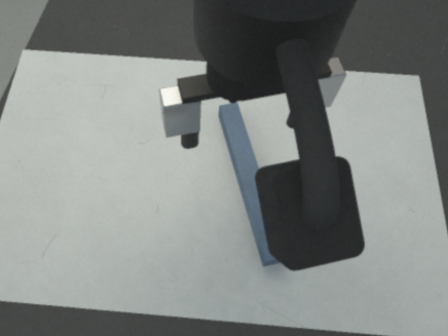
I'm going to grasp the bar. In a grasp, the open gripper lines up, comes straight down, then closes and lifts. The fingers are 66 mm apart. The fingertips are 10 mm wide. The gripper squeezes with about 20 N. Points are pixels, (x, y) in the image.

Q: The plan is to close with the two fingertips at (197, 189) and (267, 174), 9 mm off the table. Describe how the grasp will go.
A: It's held firmly, and lifts cleanly.
